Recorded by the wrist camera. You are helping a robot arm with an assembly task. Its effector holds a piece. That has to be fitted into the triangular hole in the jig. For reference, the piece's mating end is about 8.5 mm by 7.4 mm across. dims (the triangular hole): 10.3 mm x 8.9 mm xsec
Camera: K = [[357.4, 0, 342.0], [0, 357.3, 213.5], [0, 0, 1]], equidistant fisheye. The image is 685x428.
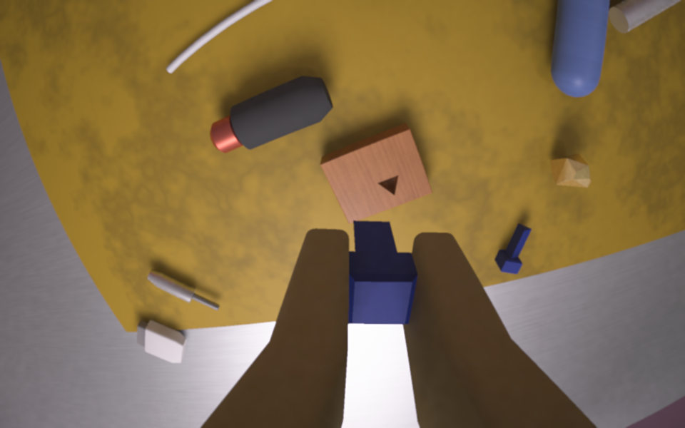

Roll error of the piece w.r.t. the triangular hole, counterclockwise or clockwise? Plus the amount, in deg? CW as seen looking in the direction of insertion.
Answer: Clockwise, 25°
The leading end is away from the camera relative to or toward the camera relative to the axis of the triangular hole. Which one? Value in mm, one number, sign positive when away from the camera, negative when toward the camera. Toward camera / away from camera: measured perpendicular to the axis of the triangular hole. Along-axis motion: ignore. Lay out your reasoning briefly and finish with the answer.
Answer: Leading end at (370,229), triangular hole at (390,184)
Gap along the axis ≈ 75.3 mm
Pushed straight in, it lands at (361,141)
Its miss has a component of 48.2 px toward the camera
Scale that way ≈ 2.13 px/mm
Offset = 48.2 / 2.13 = 22.6 mm
Answer: -22.6
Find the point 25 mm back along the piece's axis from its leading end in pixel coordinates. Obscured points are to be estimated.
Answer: (380,295)
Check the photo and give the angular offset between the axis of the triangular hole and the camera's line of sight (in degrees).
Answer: 24°
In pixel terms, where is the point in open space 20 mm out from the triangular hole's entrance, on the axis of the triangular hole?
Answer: (395,204)
